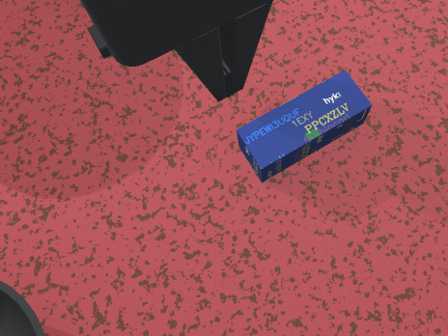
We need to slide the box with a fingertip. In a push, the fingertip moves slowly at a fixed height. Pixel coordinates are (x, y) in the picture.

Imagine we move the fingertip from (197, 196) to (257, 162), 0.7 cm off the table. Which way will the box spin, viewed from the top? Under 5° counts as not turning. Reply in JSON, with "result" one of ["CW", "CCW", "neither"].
{"result": "neither"}
